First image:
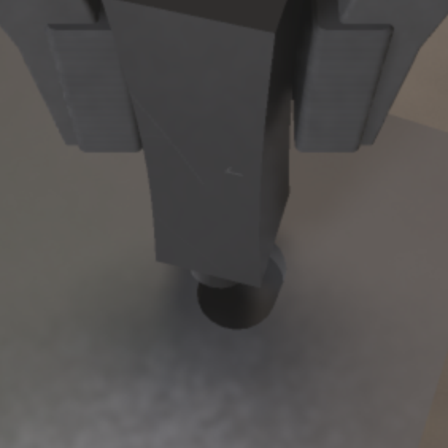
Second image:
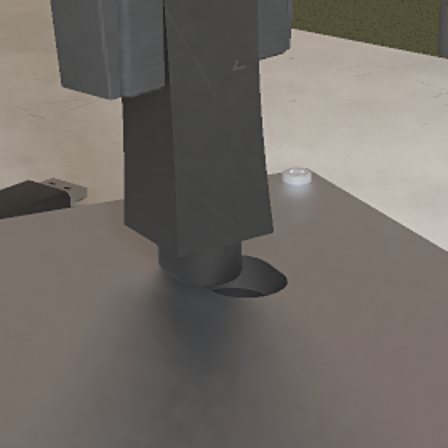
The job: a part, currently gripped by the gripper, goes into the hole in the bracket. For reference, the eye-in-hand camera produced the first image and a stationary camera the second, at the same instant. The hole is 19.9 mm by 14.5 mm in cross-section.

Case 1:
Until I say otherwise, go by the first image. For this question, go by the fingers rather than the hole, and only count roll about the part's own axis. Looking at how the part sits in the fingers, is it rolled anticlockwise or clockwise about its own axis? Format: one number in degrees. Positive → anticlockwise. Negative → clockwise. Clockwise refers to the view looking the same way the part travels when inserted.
-17
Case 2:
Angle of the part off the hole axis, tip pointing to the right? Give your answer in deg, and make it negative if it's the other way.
1
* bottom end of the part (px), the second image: [200, 268]
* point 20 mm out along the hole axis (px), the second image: [238, 166]
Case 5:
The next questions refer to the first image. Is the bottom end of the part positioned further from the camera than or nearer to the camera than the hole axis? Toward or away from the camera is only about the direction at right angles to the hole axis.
further
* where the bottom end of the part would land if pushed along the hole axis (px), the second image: [200, 271]
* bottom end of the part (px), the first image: [224, 248]
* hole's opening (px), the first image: [241, 280]
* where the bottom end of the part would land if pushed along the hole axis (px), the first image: [224, 249]
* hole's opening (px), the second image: [238, 275]
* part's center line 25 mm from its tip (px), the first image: [221, 167]
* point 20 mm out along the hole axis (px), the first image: [245, 225]
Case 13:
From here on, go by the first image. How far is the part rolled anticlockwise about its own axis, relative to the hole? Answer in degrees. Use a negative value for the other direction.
4
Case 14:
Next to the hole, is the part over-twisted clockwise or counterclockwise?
counterclockwise
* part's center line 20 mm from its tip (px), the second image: [194, 160]
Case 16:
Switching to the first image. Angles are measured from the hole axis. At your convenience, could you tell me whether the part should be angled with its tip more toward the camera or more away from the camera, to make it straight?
Away
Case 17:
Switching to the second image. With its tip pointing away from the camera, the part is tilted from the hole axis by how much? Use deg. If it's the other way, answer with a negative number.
-1
